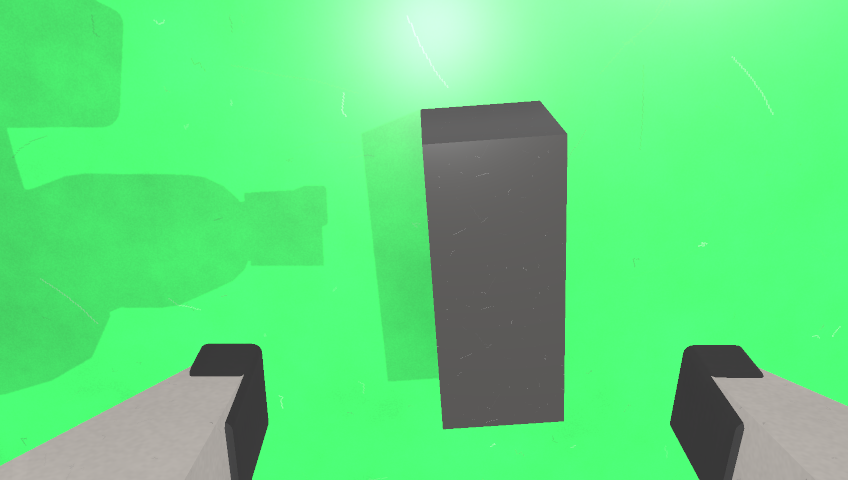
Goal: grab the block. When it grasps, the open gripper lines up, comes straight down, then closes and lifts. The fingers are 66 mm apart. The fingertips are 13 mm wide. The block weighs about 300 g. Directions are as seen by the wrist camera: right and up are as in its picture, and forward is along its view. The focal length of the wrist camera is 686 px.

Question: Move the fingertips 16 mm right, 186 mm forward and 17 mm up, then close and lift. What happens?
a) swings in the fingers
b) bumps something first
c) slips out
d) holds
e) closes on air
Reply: d

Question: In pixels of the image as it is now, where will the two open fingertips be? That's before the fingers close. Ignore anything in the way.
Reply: (402, 254) and (554, 254)
